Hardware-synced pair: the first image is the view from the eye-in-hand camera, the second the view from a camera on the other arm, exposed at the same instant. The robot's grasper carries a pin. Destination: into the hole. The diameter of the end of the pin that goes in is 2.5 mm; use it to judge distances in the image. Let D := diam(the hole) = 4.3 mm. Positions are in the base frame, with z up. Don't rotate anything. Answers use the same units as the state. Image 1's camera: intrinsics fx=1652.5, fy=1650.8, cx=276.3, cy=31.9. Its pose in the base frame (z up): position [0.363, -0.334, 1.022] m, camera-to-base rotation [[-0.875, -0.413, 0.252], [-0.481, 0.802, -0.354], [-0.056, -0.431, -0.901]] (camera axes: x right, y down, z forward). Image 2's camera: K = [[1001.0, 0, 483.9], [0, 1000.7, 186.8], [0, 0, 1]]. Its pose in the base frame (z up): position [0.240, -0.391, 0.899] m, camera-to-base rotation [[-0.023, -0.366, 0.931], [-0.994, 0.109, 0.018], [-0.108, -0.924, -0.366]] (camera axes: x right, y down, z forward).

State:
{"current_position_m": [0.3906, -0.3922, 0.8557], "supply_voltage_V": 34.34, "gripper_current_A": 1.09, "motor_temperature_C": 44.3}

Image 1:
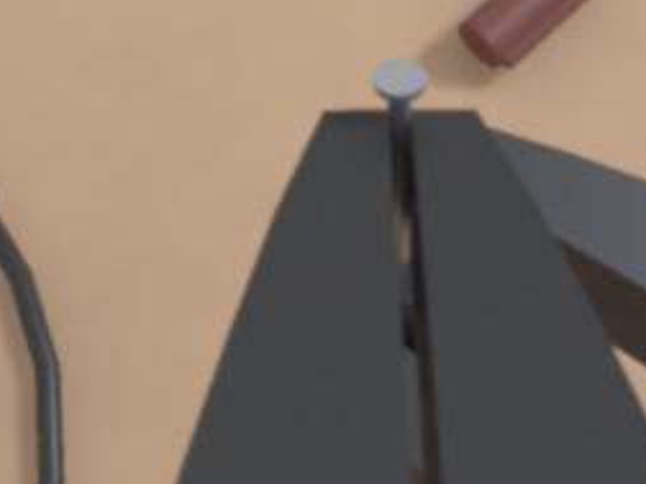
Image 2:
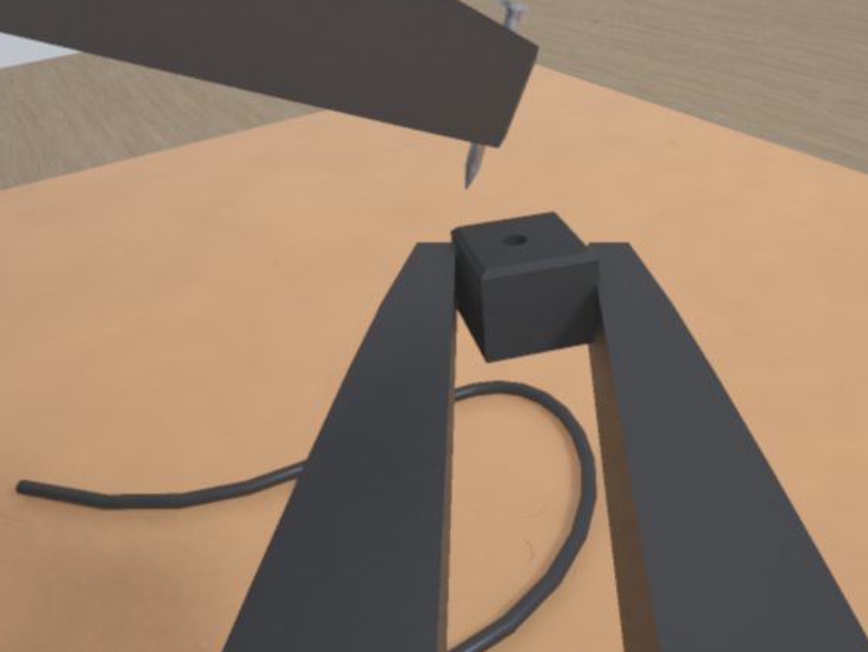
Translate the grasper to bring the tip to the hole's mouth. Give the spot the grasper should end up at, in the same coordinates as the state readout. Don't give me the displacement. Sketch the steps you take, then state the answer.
Now at [0.3906, -0.3922, 0.8557]
Move by [0.0035, -0.0067, -0.0112]
x: 0.3906 + 0.0035 = 0.3941
y: -0.3922 - 0.0067 = -0.3989
z: 0.8557 - 0.0112 = 0.8445
Answer: [0.3941, -0.3989, 0.8445]
